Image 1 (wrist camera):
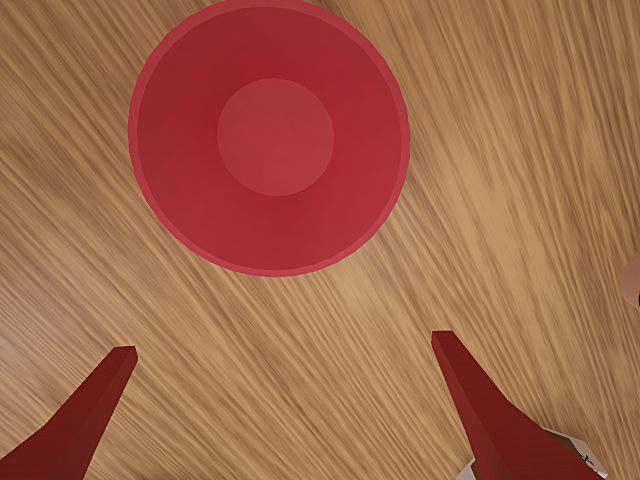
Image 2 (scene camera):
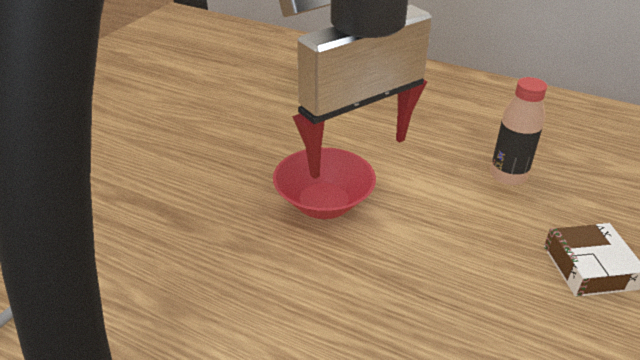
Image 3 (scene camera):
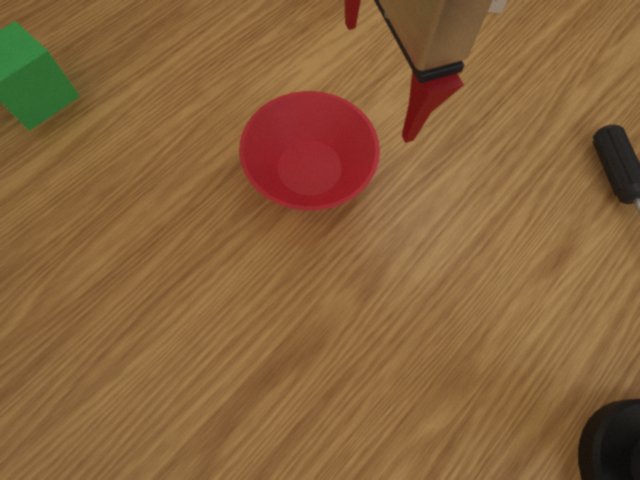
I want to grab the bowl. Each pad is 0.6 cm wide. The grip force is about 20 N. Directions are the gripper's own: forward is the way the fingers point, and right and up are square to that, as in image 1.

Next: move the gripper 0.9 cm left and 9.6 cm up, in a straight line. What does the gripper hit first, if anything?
Nothing

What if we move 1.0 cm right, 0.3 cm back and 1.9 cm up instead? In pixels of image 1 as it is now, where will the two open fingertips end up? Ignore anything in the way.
(151, 307) and (470, 292)

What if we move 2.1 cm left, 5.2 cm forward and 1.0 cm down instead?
(134, 295) and (350, 285)

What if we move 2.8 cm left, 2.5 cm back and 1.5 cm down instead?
(16, 457) and (355, 438)

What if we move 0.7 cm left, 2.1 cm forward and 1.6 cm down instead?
(146, 351) and (396, 339)
